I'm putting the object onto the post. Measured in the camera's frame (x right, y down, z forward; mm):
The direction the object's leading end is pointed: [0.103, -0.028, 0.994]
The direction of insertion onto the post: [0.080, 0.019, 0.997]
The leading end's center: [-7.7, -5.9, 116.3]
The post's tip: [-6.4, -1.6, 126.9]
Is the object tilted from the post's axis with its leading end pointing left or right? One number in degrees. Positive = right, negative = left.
1

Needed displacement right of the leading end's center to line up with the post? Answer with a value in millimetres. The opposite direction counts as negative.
0.4

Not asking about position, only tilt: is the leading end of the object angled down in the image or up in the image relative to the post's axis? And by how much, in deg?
Up, 3°

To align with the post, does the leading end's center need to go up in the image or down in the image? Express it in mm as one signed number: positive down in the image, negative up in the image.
4.0
